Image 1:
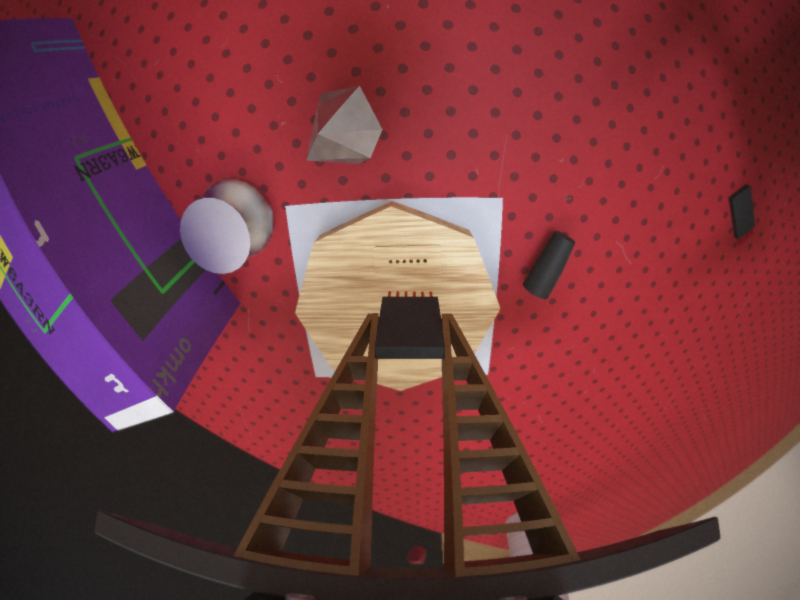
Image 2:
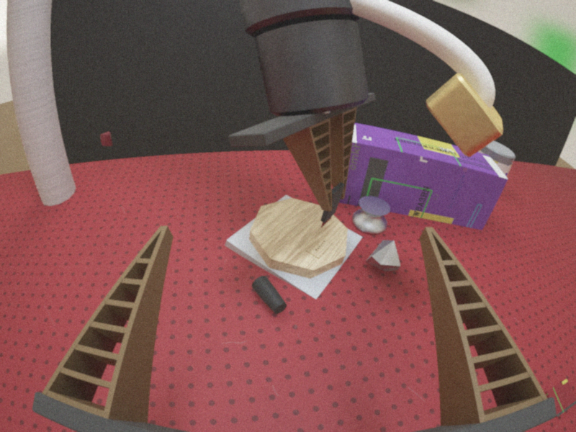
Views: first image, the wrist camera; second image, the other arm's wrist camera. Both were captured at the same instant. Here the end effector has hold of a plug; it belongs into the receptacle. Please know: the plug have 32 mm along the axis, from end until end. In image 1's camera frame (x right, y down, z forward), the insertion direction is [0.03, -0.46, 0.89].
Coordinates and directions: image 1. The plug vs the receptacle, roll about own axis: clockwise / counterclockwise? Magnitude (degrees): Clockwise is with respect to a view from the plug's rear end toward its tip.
1.8° clockwise

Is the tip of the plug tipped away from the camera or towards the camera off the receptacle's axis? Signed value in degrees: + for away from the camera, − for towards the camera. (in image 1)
0.0

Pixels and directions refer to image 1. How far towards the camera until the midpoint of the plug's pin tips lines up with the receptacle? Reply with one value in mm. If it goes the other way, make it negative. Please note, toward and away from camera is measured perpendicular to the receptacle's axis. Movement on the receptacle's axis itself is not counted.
1.1

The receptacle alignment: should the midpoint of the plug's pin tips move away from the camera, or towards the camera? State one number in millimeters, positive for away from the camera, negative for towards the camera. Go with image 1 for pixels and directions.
-1.1
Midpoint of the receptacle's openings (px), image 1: [407, 261]
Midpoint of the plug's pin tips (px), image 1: [410, 292]
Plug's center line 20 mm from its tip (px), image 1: [410, 326]
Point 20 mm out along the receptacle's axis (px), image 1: [407, 283]
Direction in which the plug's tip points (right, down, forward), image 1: [0.03, -0.46, 0.89]
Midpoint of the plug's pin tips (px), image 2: [326, 222]
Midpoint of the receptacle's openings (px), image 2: [320, 245]
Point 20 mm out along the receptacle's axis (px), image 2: [326, 227]
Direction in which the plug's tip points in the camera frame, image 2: [-0.16, 0.75, 0.65]
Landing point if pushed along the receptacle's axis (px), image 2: [318, 245]
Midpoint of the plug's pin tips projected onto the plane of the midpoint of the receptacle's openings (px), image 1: [410, 264]
